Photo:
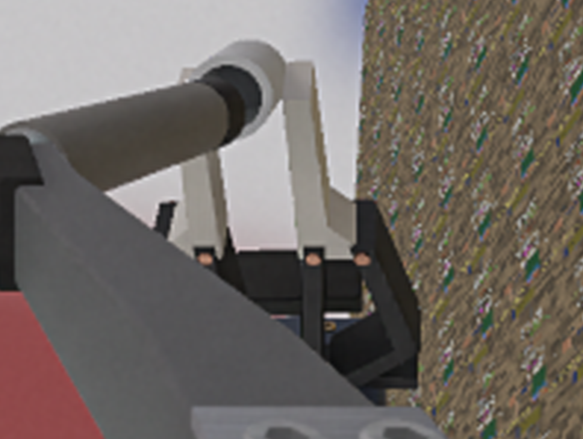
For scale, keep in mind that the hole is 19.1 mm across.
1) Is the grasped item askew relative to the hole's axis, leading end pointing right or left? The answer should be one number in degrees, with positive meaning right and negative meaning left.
+12
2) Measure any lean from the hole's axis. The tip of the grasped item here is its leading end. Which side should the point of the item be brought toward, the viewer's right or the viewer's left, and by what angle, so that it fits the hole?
The viewer's left, 12°
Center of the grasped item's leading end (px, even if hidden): [212, 112]
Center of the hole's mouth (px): [227, 98]
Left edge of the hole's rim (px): [193, 96]
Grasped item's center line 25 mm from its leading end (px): [175, 124]
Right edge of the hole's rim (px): [262, 100]
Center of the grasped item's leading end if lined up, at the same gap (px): [212, 113]
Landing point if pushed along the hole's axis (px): [227, 98]
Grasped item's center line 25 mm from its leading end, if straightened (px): [196, 128]
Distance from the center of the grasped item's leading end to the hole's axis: 0.000 m
